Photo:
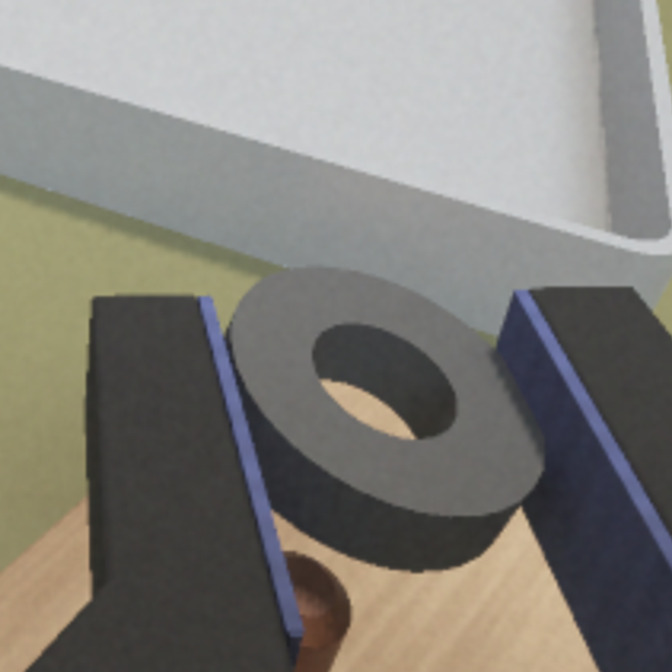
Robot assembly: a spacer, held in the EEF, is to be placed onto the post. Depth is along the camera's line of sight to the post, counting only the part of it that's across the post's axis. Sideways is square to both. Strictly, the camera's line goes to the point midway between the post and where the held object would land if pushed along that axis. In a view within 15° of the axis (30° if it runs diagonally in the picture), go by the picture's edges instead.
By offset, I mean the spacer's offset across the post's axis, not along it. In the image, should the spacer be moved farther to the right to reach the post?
Yes
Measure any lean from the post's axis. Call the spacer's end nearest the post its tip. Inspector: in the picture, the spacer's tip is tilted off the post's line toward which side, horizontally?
Left
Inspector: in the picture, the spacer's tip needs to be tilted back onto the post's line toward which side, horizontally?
Right
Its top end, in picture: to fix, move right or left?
left
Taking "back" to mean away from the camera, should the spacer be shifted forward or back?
back
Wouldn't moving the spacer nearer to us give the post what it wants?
No
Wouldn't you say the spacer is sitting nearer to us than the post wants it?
Yes
